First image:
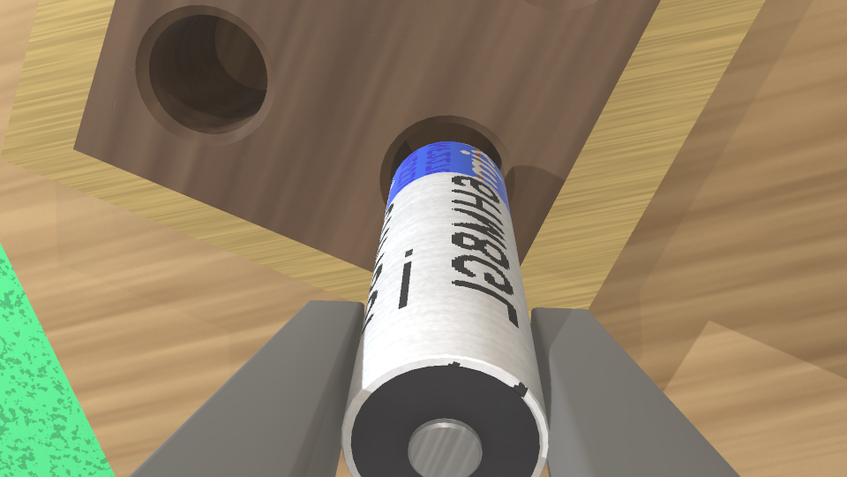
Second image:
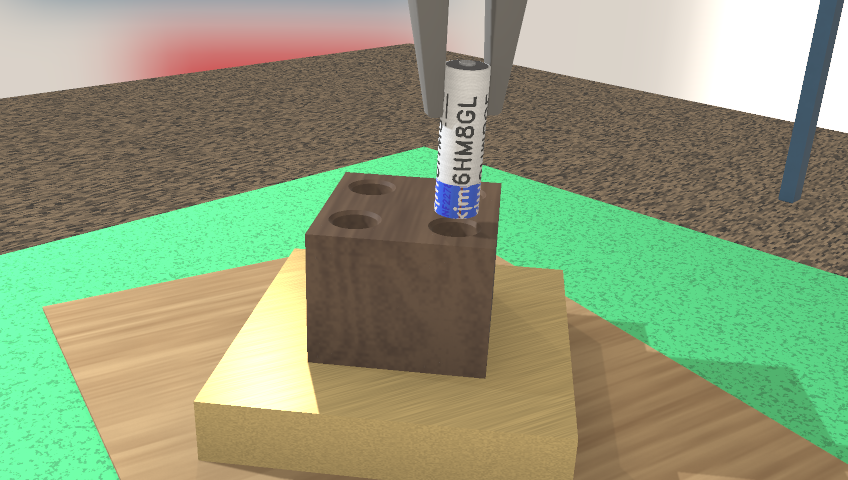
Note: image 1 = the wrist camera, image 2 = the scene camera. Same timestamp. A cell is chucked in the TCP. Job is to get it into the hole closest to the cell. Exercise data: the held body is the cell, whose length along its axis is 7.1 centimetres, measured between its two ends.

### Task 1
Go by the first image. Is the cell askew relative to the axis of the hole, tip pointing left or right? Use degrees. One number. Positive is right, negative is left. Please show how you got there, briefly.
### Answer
Tip at (448, 196)
50 mm back along its center line: (446, 341)
If it were straight, that would be at (444, 326)
The difference has a component of 2.1 px right
At about 8.16 px/mm, that's 2.1 / 8.16 = 0.3 mm
Its rear end leans asin(0.3 / 50) = 0° that way
So: 0
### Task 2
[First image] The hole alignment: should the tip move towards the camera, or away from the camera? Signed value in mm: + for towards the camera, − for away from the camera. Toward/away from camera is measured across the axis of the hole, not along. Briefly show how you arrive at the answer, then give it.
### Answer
The first image: tip at (448, 196), hole at (447, 182)
The second image: tip at (456, 210), hole at (454, 226)
Let g be the gap along the axis, d the offset away from the first image's camera, and s the offset to the right in the first image
s ≈ 0.2 mm
In the first image it looks 2.6 mm out along the axis: 0.3 g + 0.95 d = 2.6
In the second image it looks 7.7 mm out along the axis: 0.93 g - 0.35 d + 0.12 s = 7.7
Solving: g = 8.3 mm, d = 0.1 mm
So: 0.1
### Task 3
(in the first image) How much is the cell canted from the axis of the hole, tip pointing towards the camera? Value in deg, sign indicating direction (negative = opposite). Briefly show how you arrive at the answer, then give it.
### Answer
If it were straight, the cell would be seen about 19° from end-on
It's seen about 21° from end-on
Its rear end leans 21 - 19 = 2° away from the camera, so its tip points towards the camera
So: 2
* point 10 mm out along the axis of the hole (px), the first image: (446, 198)
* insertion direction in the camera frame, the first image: [0.03, -0.36, 0.93]
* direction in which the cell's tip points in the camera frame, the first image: [0.03, -0.40, 0.92]
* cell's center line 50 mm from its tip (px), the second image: (463, 108)
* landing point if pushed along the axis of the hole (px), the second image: (455, 226)
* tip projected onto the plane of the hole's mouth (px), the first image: (448, 182)
